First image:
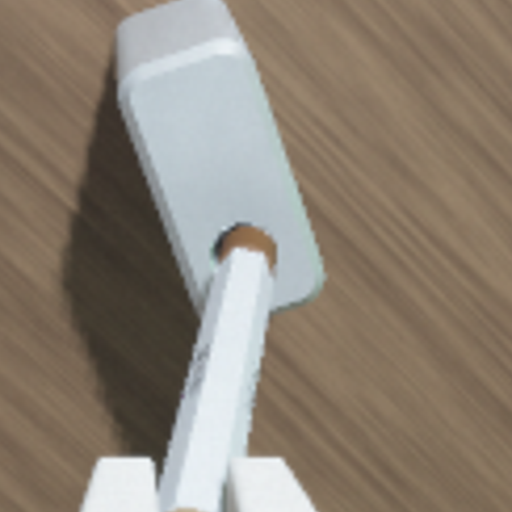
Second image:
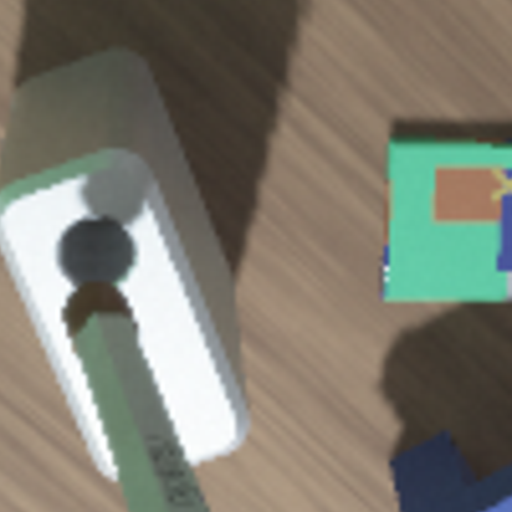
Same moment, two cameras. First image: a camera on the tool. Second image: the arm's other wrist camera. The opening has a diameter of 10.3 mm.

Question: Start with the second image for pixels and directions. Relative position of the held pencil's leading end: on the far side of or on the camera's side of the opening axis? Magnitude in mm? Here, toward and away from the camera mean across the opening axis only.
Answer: 4.0 mm to the far side
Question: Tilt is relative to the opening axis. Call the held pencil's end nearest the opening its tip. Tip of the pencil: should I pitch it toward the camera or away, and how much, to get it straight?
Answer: Toward, 2°
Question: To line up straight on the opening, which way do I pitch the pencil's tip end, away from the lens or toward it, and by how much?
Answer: Toward the lens, 2°
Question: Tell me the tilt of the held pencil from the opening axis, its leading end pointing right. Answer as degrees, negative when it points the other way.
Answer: -9
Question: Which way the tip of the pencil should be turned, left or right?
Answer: It should be turned to the right.
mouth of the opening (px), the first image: (243, 254)
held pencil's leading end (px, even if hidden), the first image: (249, 250)
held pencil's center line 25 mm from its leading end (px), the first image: (238, 305)
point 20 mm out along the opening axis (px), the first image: (254, 294)
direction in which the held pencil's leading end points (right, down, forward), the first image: [0.16, -0.49, 0.86]
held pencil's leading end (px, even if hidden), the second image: (95, 309)
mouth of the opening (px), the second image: (96, 253)
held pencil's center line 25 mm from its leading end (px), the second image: (123, 387)
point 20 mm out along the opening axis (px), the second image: (93, 312)
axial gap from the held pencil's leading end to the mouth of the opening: 10.0 mm
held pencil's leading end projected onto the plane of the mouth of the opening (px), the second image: (96, 280)
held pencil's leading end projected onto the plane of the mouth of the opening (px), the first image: (244, 232)
